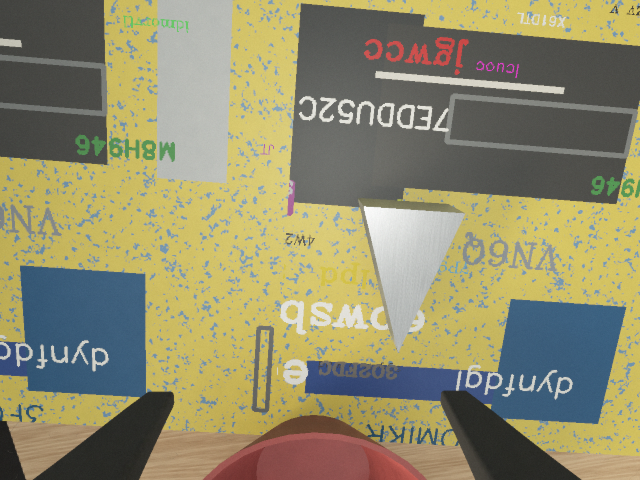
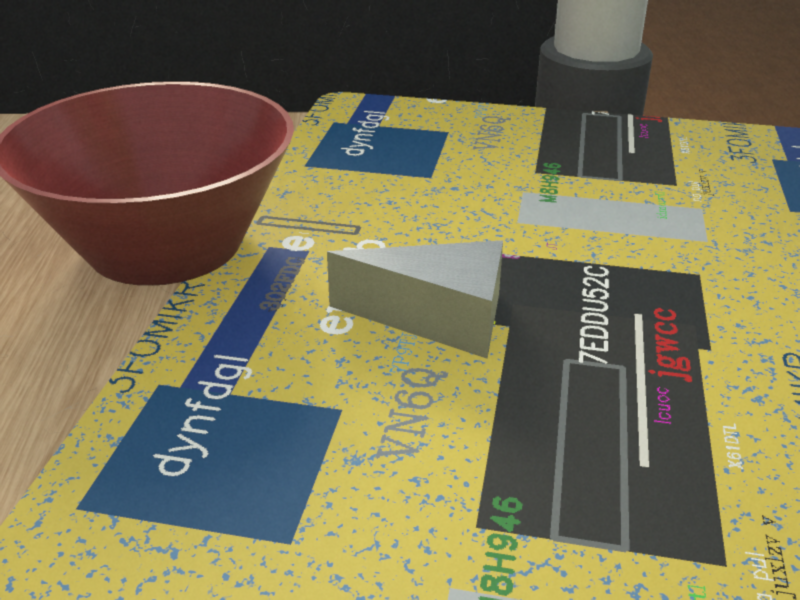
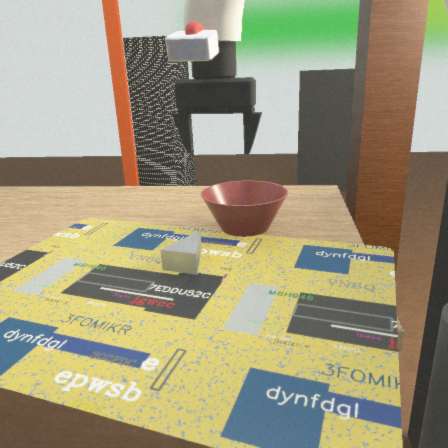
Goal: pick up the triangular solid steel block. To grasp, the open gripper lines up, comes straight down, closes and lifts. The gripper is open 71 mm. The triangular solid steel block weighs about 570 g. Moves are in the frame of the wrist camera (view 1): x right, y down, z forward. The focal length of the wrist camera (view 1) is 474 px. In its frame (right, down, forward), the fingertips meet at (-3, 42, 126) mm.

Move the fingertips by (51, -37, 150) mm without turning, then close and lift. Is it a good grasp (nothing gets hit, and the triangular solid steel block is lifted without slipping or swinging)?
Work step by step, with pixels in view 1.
Open fingertips: (342, 248) and (463, 249)
Their height above the table: 12 mm
Way in: clear.
The fingers overlap it by 20 mm from their tips.
Width at the pads: 37 mm
Once gripped, the pads press on it about 20° from head-on.
Weight: about 570 g
Center of mass: (403, 252), 1 mm horizontally from the middle of where it's gripped
The pads can hold that.
Answer: Yes
